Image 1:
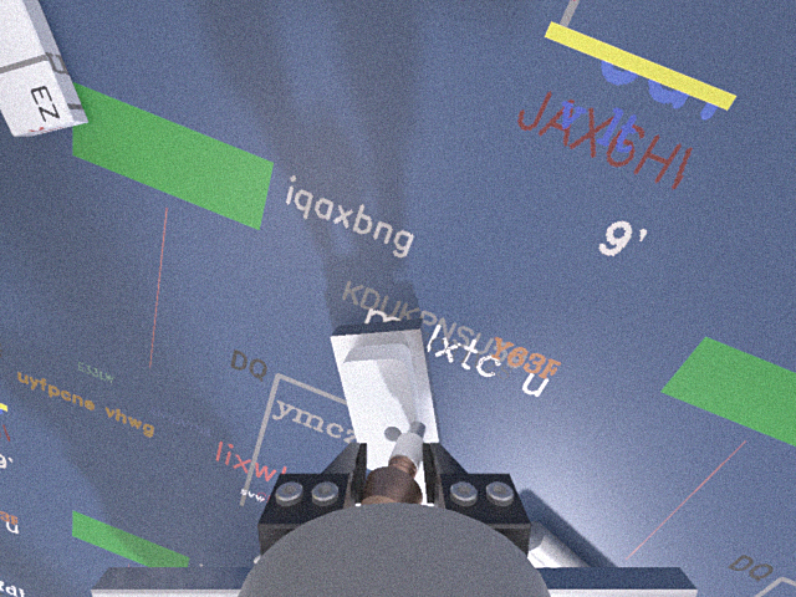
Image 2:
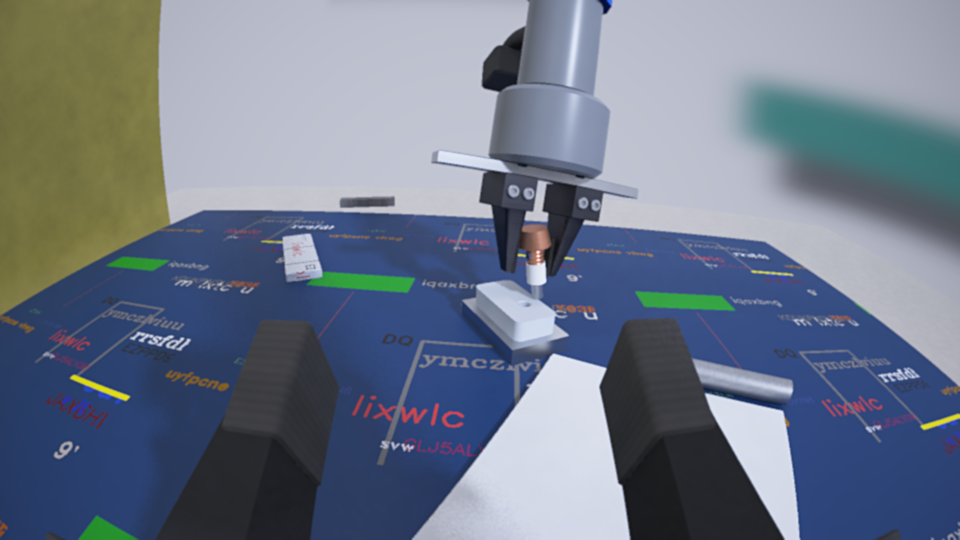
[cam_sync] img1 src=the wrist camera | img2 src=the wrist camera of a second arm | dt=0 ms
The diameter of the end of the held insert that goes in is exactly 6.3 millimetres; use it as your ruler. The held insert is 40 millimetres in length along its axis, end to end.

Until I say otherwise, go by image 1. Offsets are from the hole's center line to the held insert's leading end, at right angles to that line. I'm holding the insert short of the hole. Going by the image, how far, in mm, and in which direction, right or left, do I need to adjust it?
8.9 mm, left
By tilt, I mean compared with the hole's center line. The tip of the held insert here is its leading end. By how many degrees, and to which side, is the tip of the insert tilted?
8° to the right
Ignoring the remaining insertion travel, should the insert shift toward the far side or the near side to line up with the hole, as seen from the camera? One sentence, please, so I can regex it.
It should shift toward the far side.
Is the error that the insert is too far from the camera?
No
